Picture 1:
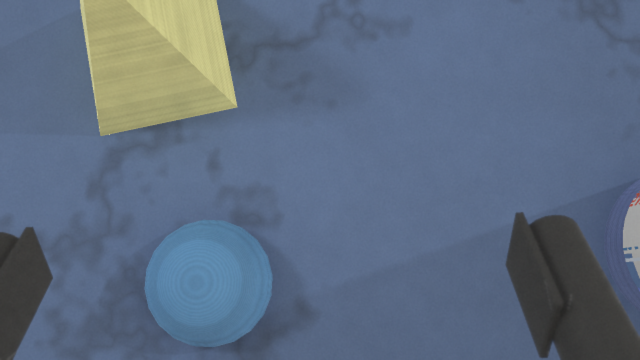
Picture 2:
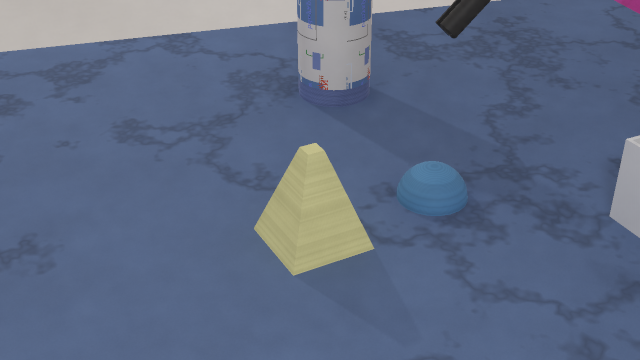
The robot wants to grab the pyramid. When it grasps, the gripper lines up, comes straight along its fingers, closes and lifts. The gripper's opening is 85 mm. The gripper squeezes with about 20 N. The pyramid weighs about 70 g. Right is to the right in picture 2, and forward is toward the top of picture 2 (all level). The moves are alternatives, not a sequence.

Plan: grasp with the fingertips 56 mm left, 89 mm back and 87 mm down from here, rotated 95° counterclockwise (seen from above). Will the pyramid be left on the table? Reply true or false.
false

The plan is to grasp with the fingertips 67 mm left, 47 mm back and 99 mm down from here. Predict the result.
A finger hits the pyramid on the way in.

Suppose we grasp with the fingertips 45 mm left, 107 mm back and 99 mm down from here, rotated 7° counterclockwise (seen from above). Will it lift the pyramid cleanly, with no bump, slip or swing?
No

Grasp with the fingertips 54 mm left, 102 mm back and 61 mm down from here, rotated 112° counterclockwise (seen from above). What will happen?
The fingers miss it, and close on air.

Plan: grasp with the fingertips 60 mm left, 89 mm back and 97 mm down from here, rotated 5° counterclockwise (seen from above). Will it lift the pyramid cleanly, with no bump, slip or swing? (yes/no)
yes

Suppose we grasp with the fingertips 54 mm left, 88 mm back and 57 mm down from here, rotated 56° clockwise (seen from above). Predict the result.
The fingers miss it, and close on air.

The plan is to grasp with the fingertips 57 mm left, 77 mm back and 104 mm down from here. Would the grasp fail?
No.

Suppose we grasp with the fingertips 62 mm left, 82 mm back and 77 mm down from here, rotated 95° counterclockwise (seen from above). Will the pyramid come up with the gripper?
Yes

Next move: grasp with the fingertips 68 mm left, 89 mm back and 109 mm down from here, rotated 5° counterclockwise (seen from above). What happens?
It's held firmly, and lifts cleanly.

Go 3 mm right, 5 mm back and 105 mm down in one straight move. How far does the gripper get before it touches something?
About 97 mm

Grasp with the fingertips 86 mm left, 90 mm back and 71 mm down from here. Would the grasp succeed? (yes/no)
no

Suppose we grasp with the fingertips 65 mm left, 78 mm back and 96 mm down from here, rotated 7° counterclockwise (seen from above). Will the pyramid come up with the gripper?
Yes.

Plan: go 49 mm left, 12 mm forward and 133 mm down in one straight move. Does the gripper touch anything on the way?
Yes
